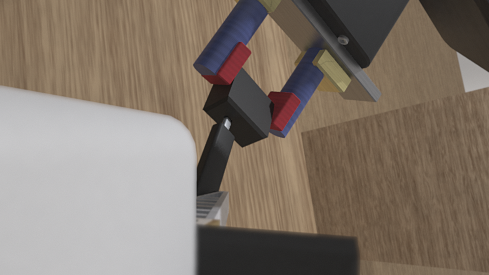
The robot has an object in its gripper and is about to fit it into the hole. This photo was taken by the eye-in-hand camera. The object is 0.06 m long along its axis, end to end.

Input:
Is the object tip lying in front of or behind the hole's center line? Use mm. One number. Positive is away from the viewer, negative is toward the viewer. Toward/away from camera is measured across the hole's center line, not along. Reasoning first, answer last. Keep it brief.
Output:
Tip at (228, 119), hole at (227, 119)
Gap along the axis ≈ 1.0 mm
Pushed straight in, it lands at (228, 117)
Its miss has a component of 2.0 px toward the viewer
Scale that way ≈ 1.8 px/mm
Offset = 2.0 / 1.8 = 1.1 mm
Answer: -1.1

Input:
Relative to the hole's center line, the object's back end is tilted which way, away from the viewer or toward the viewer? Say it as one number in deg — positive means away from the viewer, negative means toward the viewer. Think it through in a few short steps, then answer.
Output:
If it were straight, the object would be seen about 45° from end-on
It's seen about 45° from end-on
Its back end leans 45 - 45 = 0°
Answer: 0

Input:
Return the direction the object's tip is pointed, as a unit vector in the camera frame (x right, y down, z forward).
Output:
[0.20, -0.71, 0.67]

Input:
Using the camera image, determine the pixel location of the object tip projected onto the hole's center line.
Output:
(227, 121)
